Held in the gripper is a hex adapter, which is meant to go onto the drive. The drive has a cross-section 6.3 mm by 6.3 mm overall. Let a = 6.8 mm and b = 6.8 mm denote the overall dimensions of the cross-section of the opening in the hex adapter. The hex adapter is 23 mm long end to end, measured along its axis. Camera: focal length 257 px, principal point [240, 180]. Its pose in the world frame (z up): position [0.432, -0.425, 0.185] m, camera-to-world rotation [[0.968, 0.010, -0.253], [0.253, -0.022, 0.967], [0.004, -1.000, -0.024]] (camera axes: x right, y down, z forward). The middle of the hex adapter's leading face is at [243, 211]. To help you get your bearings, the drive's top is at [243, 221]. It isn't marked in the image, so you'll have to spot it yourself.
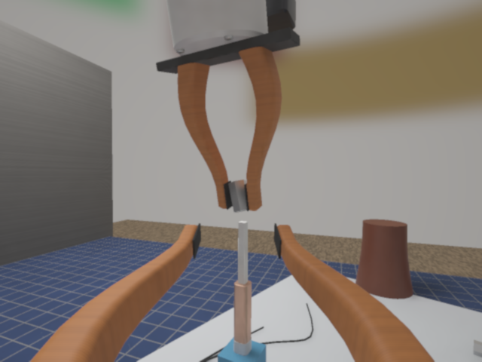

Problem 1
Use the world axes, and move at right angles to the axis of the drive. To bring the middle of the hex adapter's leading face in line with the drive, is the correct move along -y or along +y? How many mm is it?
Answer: Can't tell exactly from this view: somewhere between 22.0 mm +y and 34.0 mm +y. I'd look again from closer, or from another side.

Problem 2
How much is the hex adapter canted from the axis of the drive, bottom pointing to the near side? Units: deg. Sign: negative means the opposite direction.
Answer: 10

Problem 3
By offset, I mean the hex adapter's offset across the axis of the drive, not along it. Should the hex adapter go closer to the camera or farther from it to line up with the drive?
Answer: Farther

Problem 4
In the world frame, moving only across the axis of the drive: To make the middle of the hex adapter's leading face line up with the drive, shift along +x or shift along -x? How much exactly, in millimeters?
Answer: -x, 5.8 mm

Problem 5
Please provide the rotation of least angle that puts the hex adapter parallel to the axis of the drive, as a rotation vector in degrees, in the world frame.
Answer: [7, 14, 0]

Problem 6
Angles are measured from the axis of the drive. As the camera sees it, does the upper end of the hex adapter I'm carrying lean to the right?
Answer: No

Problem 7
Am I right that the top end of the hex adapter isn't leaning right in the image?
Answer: Yes

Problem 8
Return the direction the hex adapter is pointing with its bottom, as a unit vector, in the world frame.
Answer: [0.24, -0.12, -0.96]
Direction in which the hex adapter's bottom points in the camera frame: [0.20, 0.97, -0.16]
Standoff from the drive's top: 12.7 mm
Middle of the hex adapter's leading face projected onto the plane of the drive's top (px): [242, 227]
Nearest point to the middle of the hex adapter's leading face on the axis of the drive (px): [243, 206]
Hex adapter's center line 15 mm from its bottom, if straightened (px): [243, 191]
